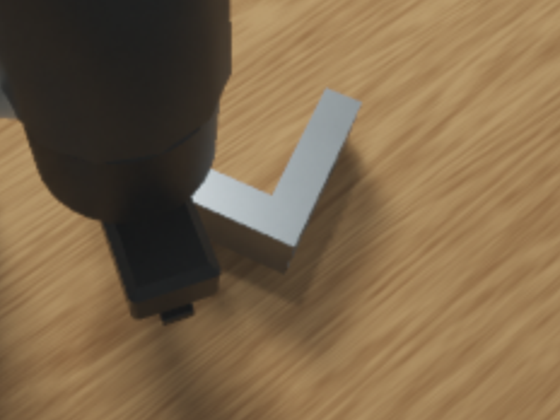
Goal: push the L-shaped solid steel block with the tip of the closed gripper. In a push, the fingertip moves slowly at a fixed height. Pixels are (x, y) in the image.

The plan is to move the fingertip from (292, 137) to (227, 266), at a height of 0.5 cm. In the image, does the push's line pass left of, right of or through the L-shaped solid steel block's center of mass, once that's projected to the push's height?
Through it

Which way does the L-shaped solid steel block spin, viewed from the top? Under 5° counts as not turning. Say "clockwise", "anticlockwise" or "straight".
straight
